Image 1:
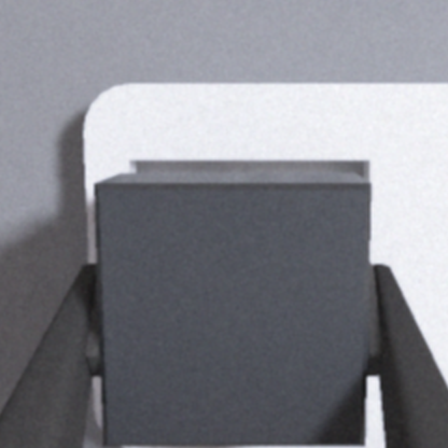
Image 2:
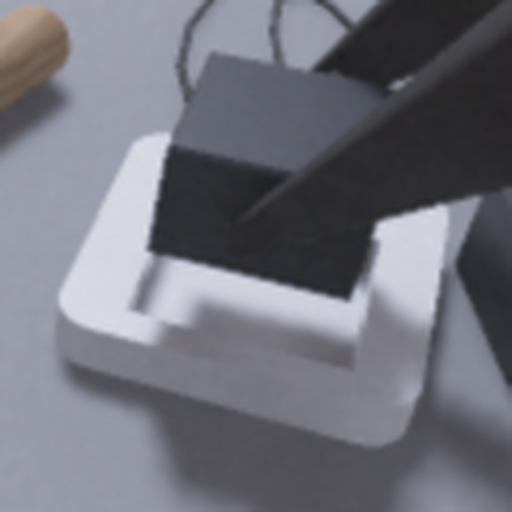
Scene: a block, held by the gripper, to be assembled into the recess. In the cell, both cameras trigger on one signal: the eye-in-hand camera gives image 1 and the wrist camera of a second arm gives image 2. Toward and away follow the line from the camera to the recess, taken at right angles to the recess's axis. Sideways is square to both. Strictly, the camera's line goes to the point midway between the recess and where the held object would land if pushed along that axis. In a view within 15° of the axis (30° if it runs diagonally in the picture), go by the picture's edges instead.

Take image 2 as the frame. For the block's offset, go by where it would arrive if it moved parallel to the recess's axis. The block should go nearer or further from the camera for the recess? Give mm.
Further, 1.8 mm.

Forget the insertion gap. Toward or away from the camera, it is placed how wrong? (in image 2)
Too much toward the camera

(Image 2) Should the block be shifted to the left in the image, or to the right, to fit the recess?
It should be shifted to the right.

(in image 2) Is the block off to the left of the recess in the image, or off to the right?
It's off to the left.
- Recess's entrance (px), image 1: [250, 278]
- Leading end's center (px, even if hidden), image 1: [238, 284]
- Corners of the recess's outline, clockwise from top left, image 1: [128, 159], [370, 159], [365, 391], [135, 391]
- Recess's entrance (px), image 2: [257, 274]
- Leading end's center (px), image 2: [262, 224]
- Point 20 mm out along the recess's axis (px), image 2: [278, 198]
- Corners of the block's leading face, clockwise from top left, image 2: [191, 156], [369, 196], [344, 302], [150, 253]
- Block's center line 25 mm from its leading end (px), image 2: [290, 121]
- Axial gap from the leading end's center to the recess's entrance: 14.3 mm
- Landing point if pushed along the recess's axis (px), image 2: [248, 277]
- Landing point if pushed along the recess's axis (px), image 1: [240, 270]

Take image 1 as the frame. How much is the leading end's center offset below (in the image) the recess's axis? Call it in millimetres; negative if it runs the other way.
-1.7
